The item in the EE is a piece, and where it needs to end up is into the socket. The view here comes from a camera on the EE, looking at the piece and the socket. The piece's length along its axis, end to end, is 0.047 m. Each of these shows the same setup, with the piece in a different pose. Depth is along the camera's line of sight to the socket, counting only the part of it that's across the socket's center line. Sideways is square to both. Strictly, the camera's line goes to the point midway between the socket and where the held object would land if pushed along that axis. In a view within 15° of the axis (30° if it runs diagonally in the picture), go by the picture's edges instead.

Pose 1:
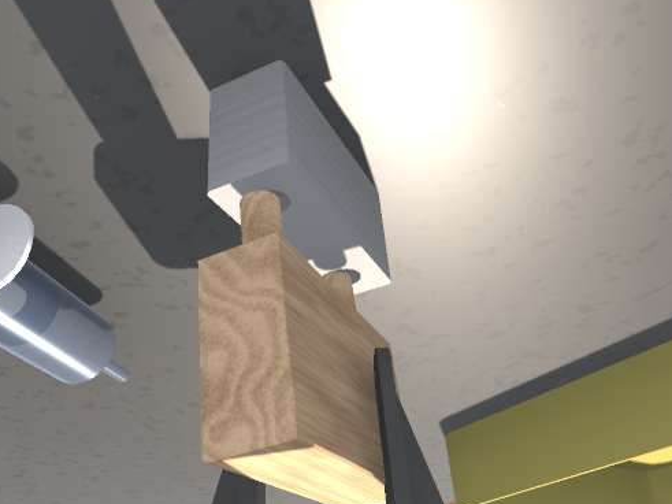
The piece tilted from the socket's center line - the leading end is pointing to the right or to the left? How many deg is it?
2.6° left

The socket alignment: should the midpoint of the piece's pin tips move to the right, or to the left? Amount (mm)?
1.9 mm right

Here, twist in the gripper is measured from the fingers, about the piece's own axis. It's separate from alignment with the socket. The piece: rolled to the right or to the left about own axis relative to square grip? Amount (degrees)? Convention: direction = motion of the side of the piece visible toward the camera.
24.1° left

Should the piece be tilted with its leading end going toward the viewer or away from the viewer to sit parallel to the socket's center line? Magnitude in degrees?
0.2° toward

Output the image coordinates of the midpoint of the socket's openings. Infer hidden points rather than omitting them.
(310, 243)

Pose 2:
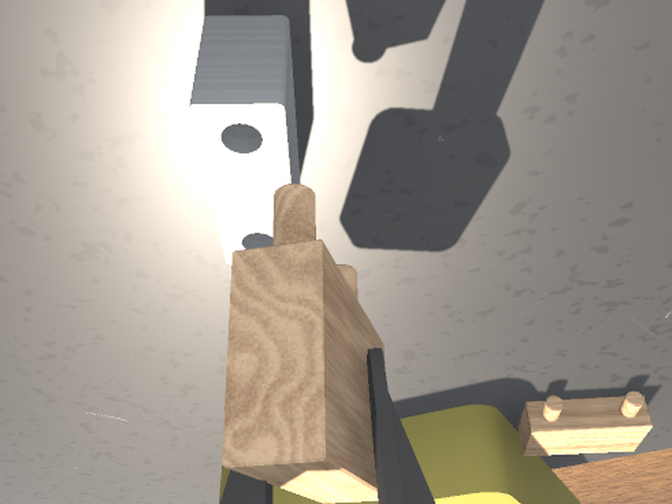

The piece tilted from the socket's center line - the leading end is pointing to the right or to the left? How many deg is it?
1.6° left

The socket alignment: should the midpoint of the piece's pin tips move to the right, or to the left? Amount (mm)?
14.3 mm left

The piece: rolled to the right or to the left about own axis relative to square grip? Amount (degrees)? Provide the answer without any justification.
14.7° left

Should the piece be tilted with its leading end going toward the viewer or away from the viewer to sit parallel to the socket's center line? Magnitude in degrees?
9.0° away

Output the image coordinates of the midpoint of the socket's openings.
(251, 196)

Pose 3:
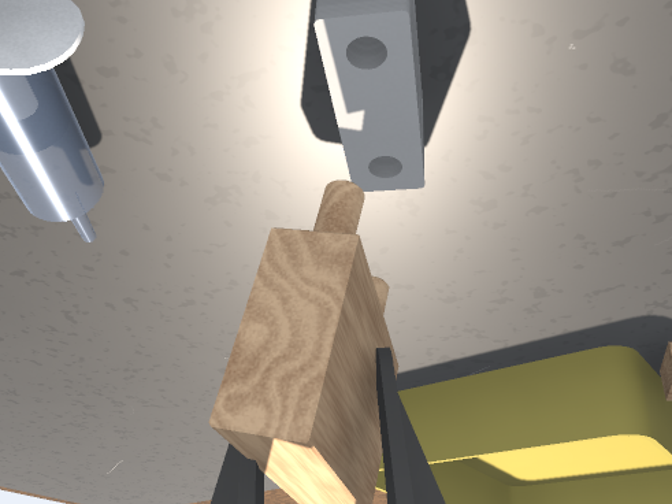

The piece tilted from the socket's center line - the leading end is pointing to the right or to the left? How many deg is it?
9.7° right

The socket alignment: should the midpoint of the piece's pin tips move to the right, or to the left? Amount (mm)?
2.3 mm right

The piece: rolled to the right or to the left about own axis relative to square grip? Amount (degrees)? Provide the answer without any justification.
11.9° left

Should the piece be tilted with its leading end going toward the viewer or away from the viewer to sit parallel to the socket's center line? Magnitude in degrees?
2.2° away

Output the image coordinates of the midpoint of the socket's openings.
(376, 116)

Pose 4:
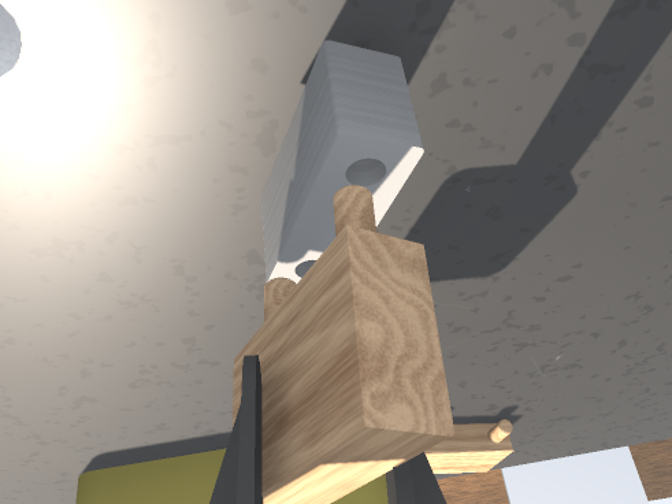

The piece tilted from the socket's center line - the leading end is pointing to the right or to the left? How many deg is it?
2.8° right

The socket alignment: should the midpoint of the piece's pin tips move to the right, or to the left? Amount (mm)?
5.2 mm right

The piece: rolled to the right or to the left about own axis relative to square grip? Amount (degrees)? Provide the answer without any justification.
27.1° right

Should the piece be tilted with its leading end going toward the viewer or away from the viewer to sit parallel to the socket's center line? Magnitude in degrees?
0.7° away

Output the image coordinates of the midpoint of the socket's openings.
(336, 225)

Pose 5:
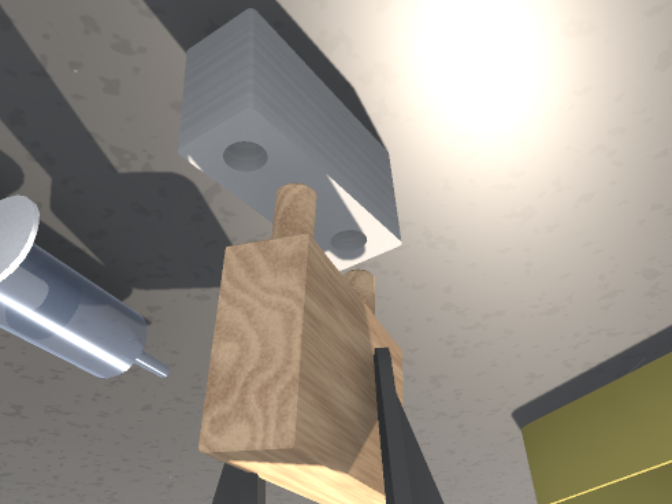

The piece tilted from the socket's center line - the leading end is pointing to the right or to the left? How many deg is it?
6.0° right

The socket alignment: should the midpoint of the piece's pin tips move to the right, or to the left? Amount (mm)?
5.3 mm left

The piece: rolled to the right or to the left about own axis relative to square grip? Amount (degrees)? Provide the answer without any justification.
21.4° left

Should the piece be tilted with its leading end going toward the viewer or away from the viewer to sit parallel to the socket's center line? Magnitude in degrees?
4.7° away

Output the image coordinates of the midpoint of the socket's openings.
(301, 202)

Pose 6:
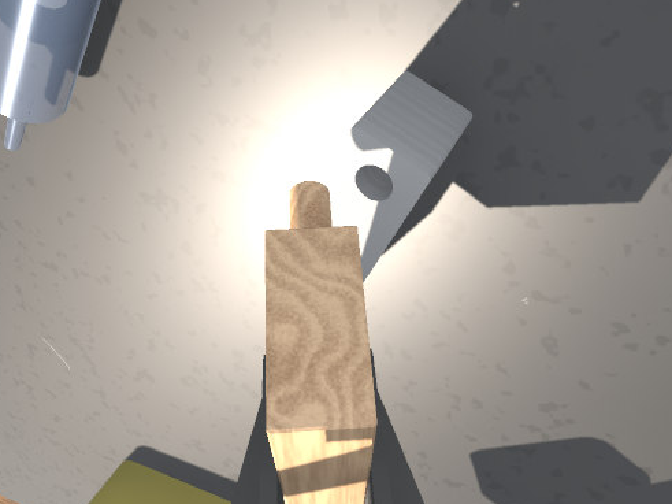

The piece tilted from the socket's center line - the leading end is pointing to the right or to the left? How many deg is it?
33.3° left

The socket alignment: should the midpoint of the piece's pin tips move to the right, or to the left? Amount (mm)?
4.1 mm right

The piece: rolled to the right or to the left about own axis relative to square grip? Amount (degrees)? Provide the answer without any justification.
0.0°

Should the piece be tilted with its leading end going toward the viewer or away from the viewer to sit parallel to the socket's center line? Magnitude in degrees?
0.5° away

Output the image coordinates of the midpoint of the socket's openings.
(342, 237)
